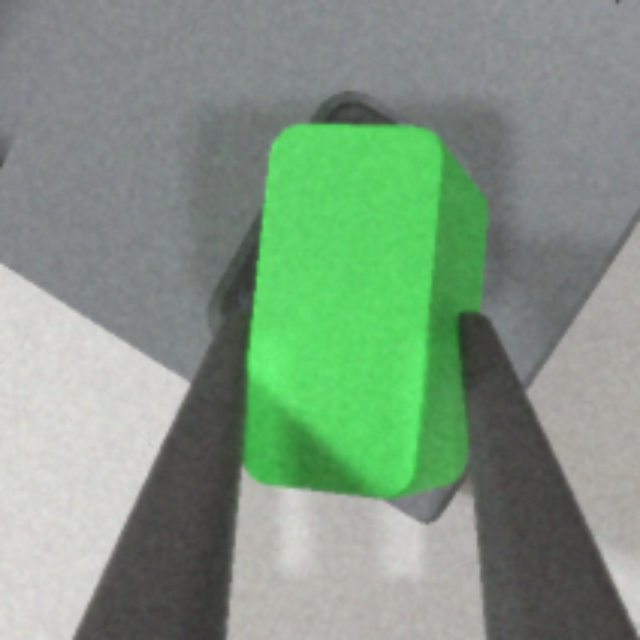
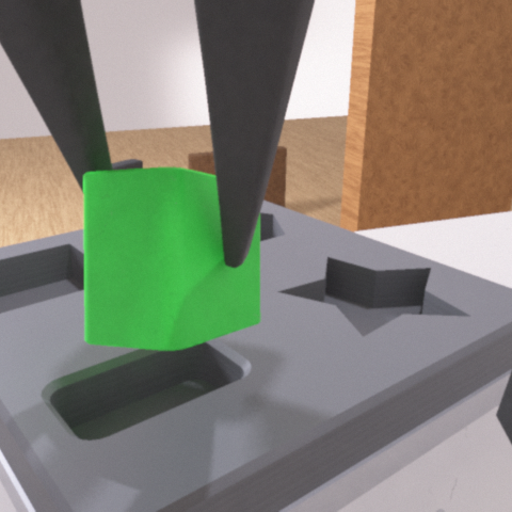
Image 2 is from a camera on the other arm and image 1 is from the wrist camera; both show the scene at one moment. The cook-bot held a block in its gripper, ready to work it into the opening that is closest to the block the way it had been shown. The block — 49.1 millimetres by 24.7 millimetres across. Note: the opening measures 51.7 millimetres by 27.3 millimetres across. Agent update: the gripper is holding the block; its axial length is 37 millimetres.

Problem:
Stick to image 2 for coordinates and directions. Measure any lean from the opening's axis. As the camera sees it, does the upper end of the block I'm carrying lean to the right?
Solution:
Yes
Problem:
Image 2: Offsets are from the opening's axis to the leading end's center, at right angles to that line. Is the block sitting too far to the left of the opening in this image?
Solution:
No
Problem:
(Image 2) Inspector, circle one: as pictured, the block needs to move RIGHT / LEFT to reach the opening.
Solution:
Left
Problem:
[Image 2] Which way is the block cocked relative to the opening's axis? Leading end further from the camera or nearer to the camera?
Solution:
Nearer
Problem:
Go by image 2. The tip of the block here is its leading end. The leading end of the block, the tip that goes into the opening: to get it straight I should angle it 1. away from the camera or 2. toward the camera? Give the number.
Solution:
1
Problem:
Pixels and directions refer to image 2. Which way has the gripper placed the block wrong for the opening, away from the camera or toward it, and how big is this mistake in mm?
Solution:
Toward the camera, 15.2 mm.
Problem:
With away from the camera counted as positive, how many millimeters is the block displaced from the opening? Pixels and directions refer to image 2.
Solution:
-15.2 mm
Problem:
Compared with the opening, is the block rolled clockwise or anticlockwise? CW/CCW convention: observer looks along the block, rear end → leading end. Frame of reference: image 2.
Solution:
Anticlockwise
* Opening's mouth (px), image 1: (333, 250)
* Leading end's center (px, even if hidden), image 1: (404, 330)
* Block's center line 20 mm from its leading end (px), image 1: (373, 318)
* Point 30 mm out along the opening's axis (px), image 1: (302, 285)
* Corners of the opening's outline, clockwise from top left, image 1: (340, 90), (470, 169), (328, 400), (206, 326)
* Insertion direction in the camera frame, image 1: [0.14, -0.27, 0.95]
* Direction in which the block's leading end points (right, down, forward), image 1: [0.27, 0.07, 0.96]
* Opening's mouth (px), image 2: (149, 378)
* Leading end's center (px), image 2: (181, 331)
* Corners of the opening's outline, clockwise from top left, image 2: (42, 387), (198, 331), (252, 369), (84, 441)
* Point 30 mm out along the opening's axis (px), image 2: (143, 280)
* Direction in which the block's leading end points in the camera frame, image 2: [0.00, 1.00, 0.02]
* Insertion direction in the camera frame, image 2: [0.01, 0.93, 0.38]
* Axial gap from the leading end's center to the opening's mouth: 22.7 mm
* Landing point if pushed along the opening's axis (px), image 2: (185, 408)
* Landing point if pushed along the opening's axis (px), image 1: (416, 298)
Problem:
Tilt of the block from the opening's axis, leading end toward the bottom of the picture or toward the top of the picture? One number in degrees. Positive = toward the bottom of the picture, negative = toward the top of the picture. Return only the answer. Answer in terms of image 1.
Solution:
19
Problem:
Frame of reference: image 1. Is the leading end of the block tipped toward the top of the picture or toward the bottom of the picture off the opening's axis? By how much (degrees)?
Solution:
19 degrees down
